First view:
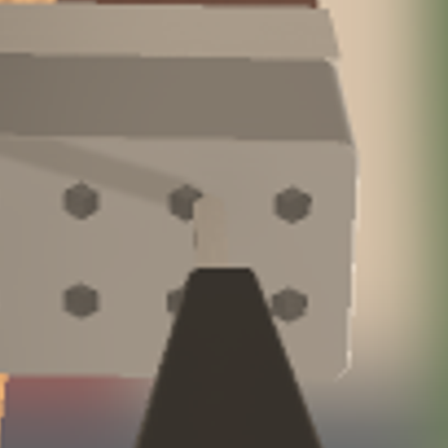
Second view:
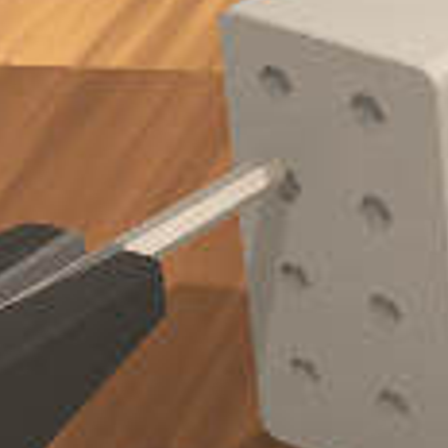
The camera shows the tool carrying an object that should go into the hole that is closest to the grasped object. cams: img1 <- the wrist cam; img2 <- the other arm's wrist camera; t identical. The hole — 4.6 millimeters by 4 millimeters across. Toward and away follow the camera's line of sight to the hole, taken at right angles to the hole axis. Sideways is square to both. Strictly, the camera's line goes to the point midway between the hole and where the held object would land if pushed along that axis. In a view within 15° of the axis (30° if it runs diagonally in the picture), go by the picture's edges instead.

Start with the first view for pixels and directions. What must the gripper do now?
Move the object 2.4 mm to the left. Then push it straight in.
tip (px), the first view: (208, 208)
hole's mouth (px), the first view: (186, 203)
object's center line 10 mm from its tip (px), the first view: (211, 262)
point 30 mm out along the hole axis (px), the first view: (183, 389)
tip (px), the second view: (273, 168)
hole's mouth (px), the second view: (285, 184)
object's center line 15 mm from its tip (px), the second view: (168, 230)
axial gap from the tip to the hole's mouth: 1.2 mm
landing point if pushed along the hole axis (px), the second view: (282, 163)
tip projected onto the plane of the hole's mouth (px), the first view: (208, 202)

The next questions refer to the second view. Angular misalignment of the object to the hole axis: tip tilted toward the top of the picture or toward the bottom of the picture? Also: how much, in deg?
down, 1 degree

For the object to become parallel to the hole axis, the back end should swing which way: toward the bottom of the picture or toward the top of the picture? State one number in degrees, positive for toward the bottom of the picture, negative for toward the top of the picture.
1

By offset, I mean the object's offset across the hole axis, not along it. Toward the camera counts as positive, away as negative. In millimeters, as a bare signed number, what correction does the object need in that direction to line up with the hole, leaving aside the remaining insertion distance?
-1.3

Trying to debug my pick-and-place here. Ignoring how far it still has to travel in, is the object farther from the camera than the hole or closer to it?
Closer
